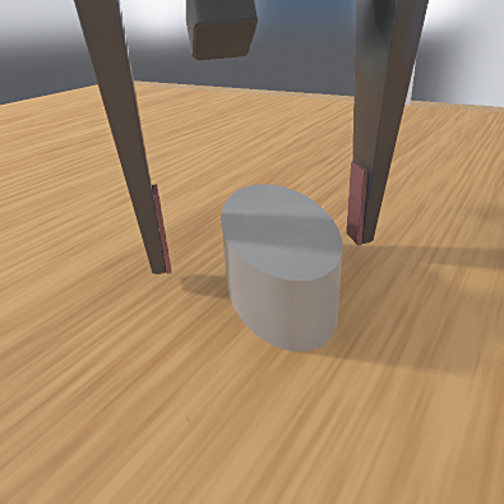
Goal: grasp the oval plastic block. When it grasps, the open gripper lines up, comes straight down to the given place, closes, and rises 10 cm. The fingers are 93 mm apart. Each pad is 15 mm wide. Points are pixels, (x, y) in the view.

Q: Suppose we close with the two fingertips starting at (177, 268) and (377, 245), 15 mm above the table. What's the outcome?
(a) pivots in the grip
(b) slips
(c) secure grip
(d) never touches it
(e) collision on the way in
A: c
